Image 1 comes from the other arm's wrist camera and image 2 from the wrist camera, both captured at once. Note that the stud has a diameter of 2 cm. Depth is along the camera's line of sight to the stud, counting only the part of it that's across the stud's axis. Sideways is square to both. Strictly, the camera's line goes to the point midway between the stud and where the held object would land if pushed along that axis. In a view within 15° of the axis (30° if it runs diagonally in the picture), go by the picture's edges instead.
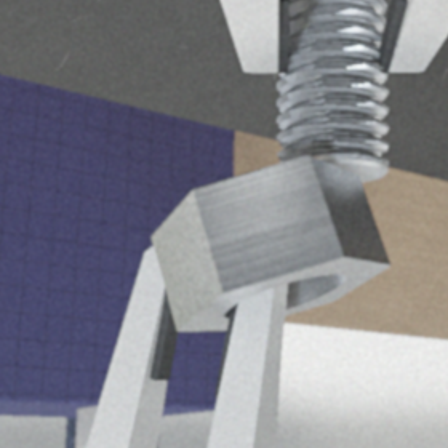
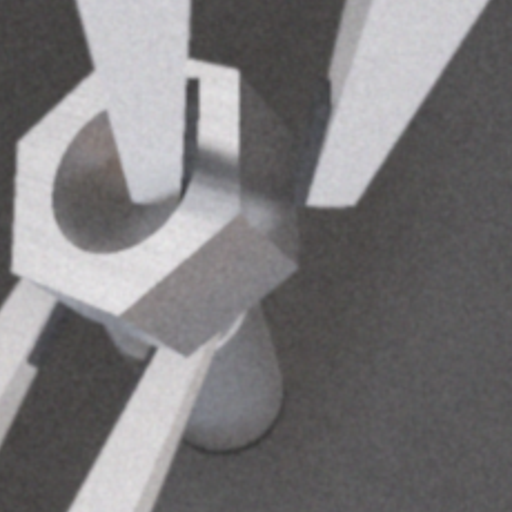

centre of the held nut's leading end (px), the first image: [255, 204]
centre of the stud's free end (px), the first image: [333, 174]
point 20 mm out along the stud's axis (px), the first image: [334, 288]
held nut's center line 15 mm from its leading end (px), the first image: [281, 286]
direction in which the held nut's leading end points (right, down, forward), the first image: [-0.29, -0.92, 0.27]
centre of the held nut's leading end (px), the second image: [188, 230]
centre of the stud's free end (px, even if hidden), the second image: [126, 192]
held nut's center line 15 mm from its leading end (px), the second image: [129, 182]
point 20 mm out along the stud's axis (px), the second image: [91, 119]
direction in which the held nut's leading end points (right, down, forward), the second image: [0.51, 0.25, 0.83]
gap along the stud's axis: 0.59 cm
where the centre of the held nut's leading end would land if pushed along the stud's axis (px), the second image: [195, 249]
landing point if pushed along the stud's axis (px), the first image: [255, 170]

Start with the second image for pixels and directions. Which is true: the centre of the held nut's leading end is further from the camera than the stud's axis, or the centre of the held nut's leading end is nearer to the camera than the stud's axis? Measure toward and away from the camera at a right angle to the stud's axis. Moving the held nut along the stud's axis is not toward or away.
nearer

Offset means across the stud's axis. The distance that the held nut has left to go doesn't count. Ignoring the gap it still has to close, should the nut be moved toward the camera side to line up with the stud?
No

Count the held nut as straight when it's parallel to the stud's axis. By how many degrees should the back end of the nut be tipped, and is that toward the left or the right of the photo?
17.0°, toward the right.

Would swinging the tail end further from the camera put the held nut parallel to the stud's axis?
no

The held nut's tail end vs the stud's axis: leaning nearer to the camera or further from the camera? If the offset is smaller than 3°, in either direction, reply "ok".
further

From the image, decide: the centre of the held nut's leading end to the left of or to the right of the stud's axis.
right

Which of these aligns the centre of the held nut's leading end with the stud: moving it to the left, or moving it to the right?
left
